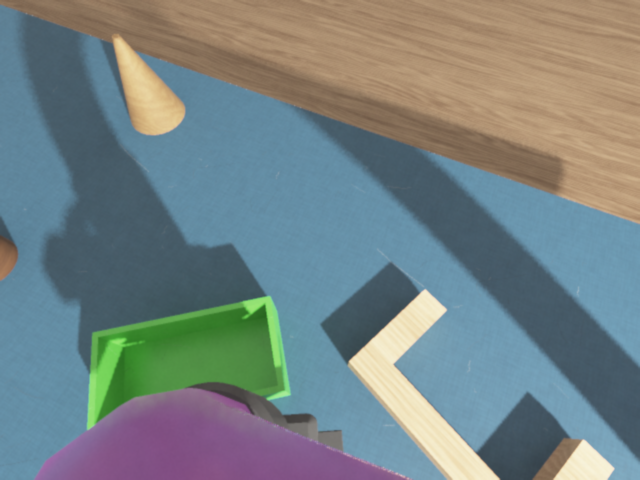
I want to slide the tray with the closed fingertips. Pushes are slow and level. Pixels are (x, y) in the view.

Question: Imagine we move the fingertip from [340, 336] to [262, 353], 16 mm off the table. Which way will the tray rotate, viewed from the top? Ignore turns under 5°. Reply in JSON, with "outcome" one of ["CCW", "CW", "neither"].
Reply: {"outcome": "neither"}
